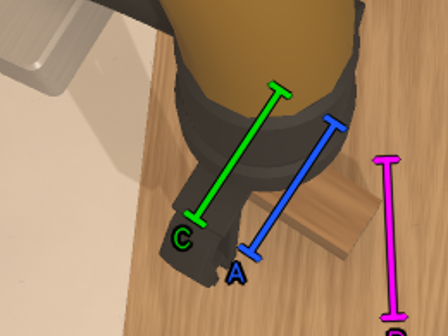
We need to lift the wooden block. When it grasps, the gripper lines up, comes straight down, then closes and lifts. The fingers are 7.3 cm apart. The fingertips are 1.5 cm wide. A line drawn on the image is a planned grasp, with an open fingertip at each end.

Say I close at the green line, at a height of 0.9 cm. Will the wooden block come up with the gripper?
No
